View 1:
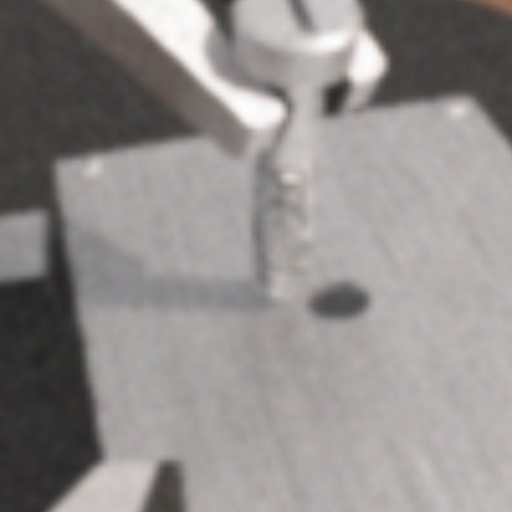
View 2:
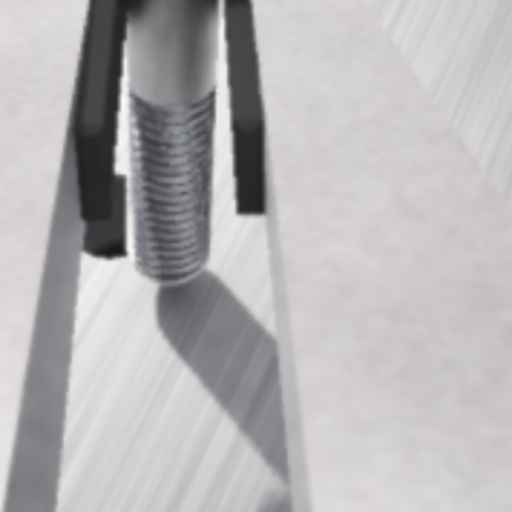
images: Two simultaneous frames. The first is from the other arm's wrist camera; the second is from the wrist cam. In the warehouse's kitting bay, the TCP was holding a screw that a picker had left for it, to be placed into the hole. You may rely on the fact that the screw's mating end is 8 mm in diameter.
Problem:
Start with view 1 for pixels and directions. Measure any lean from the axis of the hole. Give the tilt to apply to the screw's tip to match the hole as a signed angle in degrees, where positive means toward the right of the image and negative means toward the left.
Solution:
+6°
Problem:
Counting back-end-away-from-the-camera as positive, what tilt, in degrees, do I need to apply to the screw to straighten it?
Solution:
13 degrees
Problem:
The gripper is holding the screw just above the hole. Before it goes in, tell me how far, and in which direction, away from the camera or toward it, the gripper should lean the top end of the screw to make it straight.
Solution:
13 degrees, away from the camera
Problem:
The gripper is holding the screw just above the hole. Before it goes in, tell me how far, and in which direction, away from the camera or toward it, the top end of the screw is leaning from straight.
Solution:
13 degrees, toward the camera
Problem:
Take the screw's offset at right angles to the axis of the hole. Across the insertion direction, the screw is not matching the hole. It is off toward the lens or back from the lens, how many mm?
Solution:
Back from the lens, 0.9 mm.
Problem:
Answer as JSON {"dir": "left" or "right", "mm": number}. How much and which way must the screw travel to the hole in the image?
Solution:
{"dir": "right", "mm": 8.6}
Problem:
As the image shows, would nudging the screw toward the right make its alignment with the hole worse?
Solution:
No
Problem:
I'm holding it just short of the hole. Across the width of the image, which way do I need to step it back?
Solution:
To the right.
